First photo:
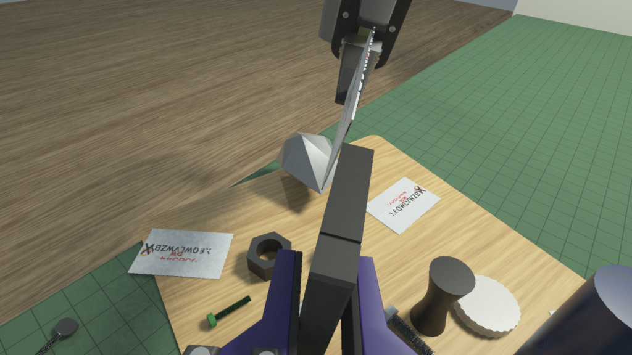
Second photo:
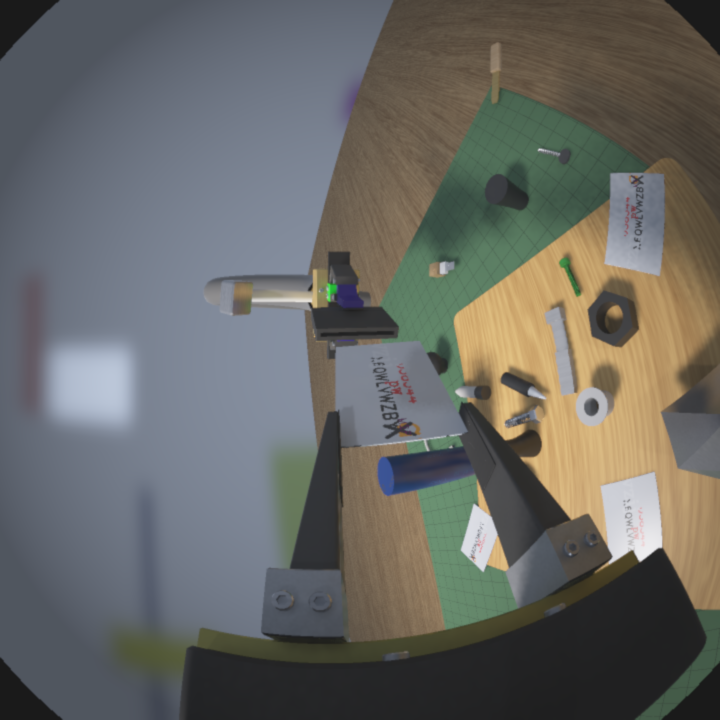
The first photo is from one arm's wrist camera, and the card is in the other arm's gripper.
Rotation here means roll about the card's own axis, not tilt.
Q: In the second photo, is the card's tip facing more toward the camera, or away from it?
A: Away
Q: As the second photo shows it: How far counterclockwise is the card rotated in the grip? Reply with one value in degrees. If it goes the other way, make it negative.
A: 3
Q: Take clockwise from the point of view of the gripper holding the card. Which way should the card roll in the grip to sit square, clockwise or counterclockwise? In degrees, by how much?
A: 3° clockwise
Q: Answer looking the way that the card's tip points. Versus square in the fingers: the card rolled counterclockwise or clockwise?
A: Counterclockwise
